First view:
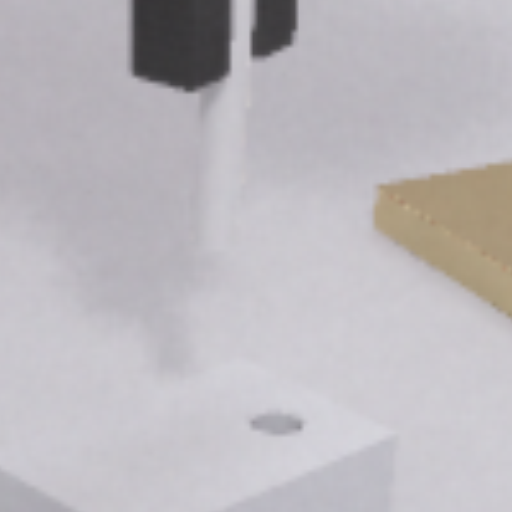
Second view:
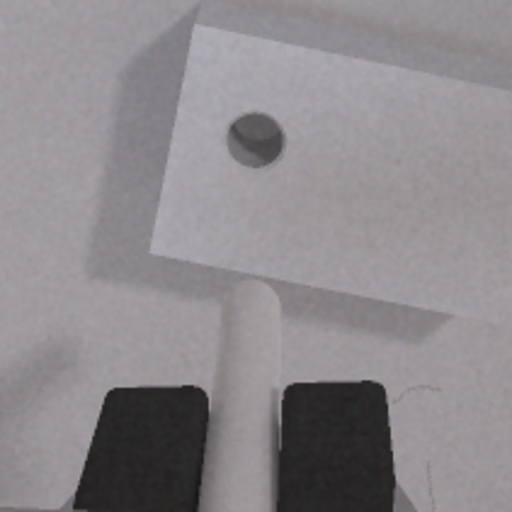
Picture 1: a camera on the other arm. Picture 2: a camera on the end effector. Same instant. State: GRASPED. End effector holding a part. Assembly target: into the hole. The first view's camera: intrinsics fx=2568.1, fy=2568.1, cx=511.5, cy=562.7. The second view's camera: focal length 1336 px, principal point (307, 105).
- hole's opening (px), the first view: (277, 421)
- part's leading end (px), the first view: (214, 241)
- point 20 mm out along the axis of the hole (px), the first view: (285, 261)
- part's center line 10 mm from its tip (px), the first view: (219, 159)
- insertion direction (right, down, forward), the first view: [-0.09, 0.86, 0.50]
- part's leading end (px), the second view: (250, 307)
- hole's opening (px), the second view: (254, 142)
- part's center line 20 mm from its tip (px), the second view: (244, 408)
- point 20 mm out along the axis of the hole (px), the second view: (245, 212)
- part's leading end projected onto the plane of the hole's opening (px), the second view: (259, 225)
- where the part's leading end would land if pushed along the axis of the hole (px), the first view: (208, 399)
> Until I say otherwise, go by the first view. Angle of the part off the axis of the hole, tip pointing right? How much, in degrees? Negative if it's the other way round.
-1
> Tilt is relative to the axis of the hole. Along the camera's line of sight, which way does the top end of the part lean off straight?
Toward the camera
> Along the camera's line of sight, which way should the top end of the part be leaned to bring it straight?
Away from the camera
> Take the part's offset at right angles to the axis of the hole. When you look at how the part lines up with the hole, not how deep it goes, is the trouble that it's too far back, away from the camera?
Yes
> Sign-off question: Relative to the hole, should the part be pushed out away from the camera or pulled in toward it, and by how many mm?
In toward the camera, 4.7 mm
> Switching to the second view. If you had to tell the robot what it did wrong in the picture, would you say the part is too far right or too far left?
I'd say it's too far right.
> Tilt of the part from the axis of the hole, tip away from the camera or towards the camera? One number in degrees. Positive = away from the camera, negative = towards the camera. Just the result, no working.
3
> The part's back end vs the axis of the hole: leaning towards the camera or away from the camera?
towards
